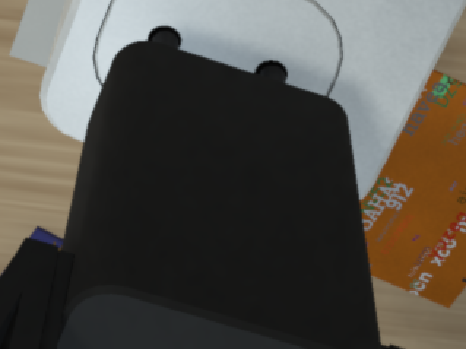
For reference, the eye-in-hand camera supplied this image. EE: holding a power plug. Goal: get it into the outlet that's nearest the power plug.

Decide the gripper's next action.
It's lined up and straight, so push it straight in.

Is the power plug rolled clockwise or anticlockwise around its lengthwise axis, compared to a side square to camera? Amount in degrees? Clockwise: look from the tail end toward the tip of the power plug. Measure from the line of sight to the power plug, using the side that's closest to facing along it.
18.7 degrees clockwise
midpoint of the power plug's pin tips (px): (219, 57)
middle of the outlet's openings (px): (218, 57)
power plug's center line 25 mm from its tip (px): (216, 156)
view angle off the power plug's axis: 33.8 degrees
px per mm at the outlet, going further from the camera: 5.1

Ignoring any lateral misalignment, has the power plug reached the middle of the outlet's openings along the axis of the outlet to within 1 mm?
yes
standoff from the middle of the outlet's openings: 0 mm
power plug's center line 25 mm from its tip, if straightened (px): (216, 155)
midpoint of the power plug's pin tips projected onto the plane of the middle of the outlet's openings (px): (219, 57)
